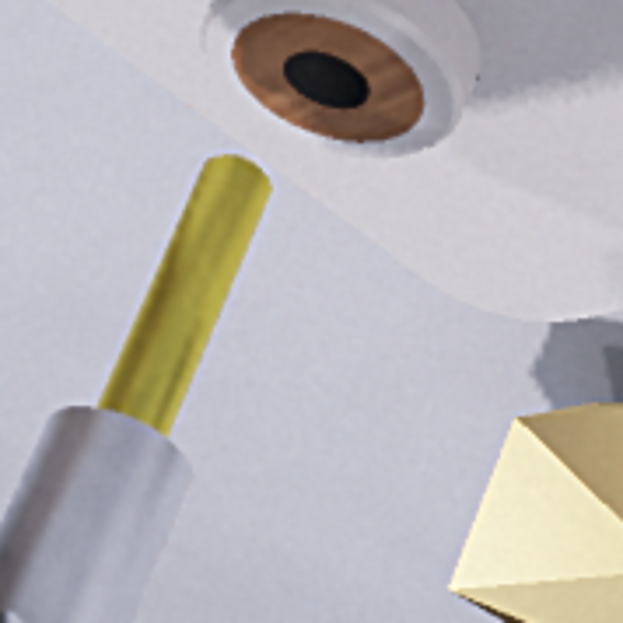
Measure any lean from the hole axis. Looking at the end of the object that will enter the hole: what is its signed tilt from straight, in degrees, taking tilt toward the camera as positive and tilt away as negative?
-7°

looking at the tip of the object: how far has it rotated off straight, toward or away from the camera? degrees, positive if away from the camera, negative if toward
+7°

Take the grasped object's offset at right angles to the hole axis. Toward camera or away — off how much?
2.2 mm away from the camera.

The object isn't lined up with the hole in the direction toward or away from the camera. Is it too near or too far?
Too far

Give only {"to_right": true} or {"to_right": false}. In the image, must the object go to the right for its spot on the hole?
{"to_right": true}

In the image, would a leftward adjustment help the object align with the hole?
No
